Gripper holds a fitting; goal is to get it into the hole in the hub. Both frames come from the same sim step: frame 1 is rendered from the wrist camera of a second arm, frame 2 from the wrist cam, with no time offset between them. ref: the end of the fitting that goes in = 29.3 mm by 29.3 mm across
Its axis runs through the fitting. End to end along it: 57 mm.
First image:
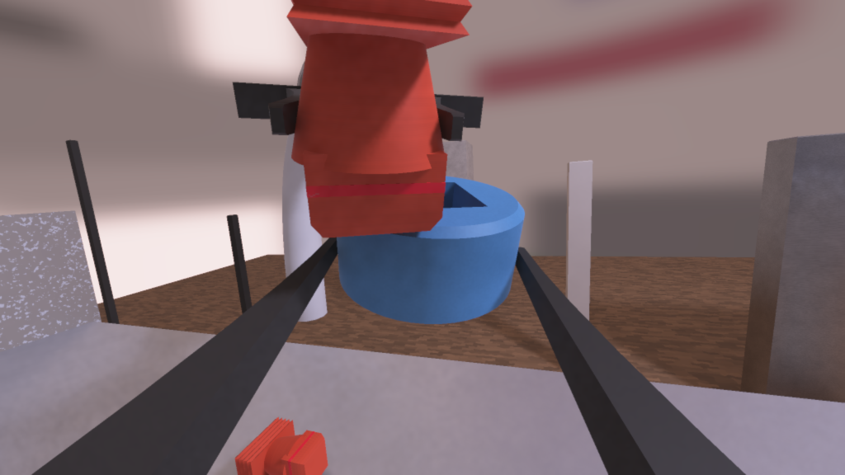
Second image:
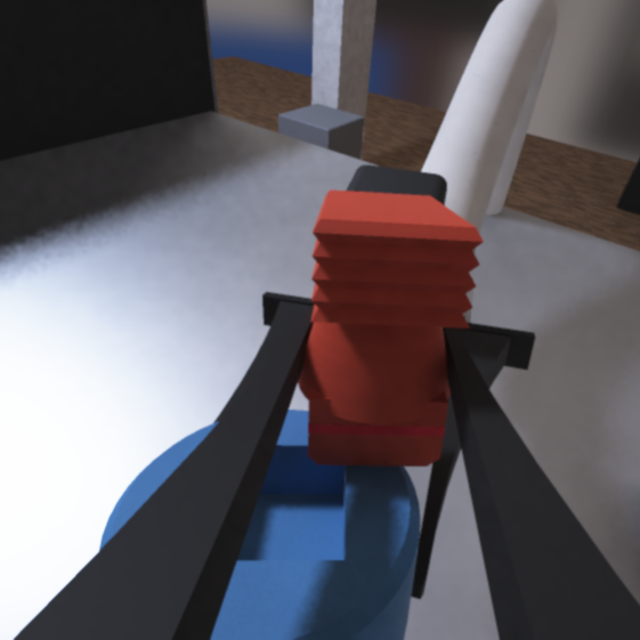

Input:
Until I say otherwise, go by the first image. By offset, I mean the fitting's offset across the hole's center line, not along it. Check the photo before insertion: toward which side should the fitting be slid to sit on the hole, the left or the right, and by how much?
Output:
The right, 16.7 mm

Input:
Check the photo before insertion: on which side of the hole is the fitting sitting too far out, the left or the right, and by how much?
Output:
The left, 16.7 mm

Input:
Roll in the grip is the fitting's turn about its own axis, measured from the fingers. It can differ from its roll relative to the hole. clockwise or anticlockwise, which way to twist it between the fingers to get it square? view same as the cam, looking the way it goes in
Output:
clockwise

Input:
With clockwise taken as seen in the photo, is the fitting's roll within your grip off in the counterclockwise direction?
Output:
Yes

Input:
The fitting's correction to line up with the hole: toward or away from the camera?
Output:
Away

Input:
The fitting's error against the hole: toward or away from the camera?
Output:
Toward

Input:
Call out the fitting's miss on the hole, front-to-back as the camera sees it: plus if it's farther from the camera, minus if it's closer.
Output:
-24.0 mm

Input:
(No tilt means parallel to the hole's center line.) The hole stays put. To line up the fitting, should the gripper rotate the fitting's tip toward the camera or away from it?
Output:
Rotate the tip 1.7° toward the camera.
